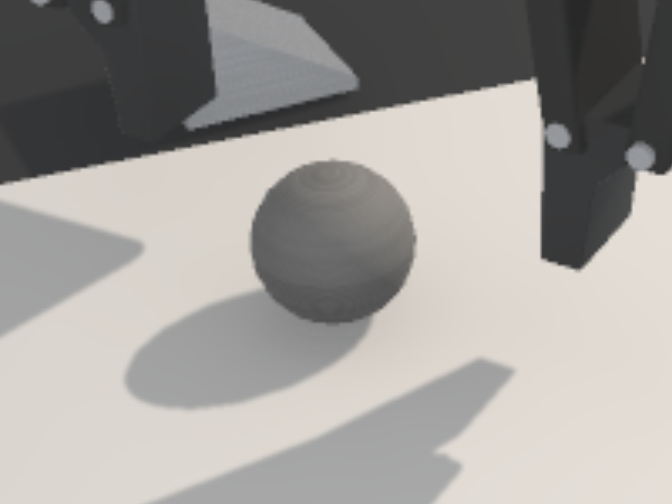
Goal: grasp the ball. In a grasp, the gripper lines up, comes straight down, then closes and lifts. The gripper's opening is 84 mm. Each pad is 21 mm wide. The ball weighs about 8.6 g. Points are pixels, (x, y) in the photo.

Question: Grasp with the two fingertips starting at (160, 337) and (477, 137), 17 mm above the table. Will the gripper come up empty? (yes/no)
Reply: no
